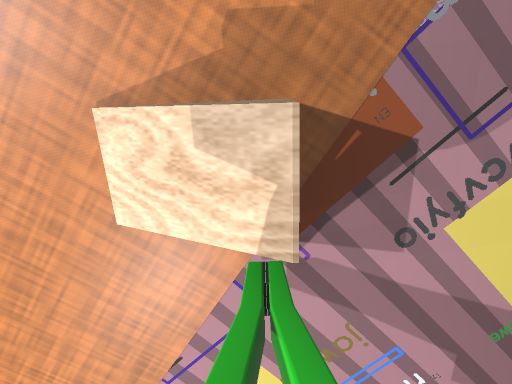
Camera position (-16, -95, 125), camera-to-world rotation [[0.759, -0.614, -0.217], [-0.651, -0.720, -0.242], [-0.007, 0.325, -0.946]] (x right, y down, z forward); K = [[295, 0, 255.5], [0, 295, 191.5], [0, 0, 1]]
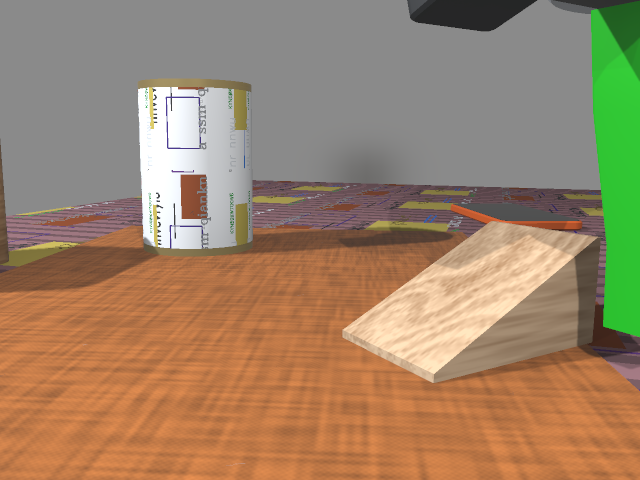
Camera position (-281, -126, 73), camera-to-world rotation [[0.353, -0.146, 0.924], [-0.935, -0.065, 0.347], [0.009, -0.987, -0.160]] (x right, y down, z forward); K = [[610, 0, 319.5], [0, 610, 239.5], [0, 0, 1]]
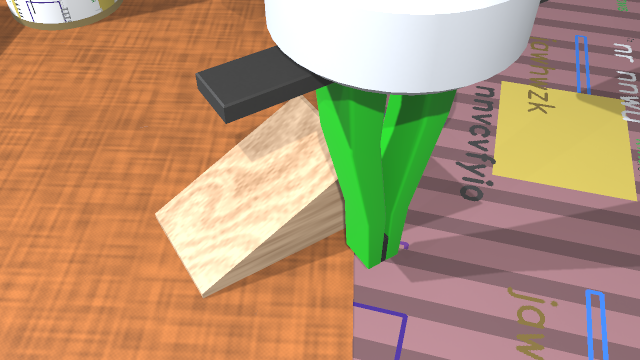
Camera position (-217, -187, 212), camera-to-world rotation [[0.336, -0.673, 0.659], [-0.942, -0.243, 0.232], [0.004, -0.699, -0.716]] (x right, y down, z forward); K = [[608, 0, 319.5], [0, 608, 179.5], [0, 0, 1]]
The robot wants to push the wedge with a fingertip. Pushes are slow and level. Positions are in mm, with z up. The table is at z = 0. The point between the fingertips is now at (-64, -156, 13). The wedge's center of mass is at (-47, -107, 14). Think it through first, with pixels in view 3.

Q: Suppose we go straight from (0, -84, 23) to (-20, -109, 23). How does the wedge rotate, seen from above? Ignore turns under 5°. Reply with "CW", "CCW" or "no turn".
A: Center of mass: (277, 189)
Path: (268, 100) to (302, 138)
Looking along the push, its line passes 22 mm left of the center of mass.
Pushing on the left turns it clockwise.
Answer: CW
